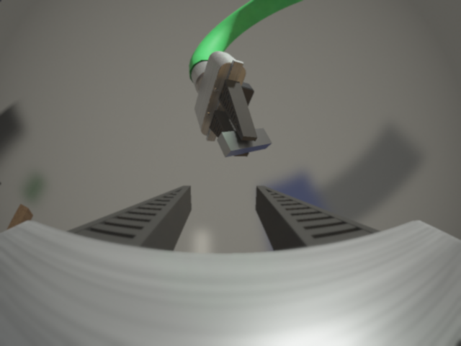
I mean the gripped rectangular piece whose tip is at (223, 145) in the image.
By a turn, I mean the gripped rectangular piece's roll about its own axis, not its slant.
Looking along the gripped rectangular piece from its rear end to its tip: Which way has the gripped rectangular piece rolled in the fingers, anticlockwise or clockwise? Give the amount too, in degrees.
16 degrees anticlockwise
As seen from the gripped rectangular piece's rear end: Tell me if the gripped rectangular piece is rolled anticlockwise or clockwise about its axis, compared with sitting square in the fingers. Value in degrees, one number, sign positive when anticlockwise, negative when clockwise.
+16
